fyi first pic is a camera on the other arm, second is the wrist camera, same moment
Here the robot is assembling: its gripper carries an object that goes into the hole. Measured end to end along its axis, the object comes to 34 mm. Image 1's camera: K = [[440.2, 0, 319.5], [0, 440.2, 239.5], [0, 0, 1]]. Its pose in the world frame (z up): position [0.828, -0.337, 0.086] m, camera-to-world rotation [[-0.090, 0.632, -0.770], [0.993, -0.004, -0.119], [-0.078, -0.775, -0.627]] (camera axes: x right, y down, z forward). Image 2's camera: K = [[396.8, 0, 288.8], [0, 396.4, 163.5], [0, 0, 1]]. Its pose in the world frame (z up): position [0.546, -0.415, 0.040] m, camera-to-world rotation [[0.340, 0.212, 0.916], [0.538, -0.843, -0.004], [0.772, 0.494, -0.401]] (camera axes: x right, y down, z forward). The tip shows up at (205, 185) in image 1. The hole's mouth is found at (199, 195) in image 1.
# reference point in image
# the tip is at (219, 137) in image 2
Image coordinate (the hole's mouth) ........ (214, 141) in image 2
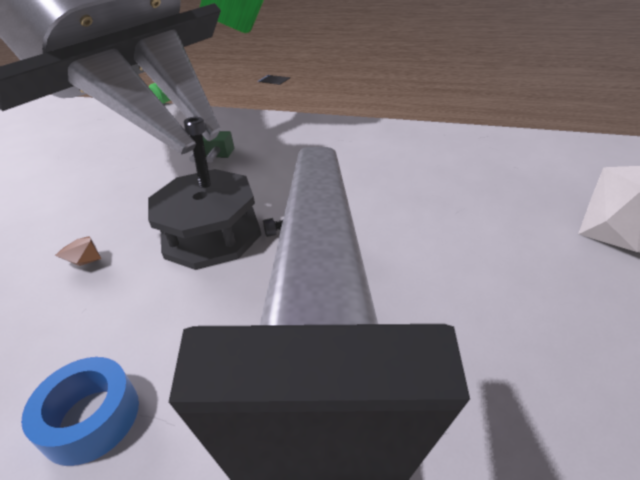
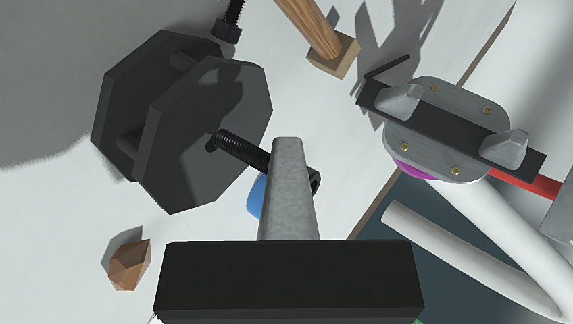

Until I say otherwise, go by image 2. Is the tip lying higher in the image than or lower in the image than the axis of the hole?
Higher

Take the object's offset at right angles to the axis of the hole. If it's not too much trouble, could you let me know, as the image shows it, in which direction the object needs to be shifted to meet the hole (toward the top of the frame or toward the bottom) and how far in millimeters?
Toward the bottom of the frame, 2.1 mm

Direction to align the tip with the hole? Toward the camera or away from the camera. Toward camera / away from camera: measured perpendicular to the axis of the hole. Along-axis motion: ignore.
Away

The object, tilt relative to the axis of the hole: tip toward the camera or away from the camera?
Away

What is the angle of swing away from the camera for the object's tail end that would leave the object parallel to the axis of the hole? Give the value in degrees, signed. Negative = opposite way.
4

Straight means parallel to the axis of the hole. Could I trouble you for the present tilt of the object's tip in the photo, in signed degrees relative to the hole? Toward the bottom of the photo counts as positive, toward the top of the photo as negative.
+4°

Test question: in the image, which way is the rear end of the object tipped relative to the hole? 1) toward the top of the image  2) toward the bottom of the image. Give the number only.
1

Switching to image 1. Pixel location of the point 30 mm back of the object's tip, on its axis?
(194, 128)

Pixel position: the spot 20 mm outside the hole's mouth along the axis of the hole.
(189, 160)

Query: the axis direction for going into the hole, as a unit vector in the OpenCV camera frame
[0.08, 0.78, 0.63]

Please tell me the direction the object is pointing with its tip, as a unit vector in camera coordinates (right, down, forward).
[0.00, 0.81, 0.59]

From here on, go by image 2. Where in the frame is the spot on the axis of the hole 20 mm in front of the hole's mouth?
(262, 174)

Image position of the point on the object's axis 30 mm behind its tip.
(299, 181)

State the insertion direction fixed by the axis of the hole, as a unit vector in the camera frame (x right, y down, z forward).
[-0.77, -0.49, 0.40]

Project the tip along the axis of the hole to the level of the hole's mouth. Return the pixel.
(211, 131)

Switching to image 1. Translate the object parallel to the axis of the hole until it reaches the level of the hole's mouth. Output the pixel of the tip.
(206, 191)

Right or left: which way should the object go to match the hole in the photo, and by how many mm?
Left, 3.8 mm

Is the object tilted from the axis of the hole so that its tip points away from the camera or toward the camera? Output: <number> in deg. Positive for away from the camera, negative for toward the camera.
-1

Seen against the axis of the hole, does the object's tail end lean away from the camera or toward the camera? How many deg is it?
Away, 1°
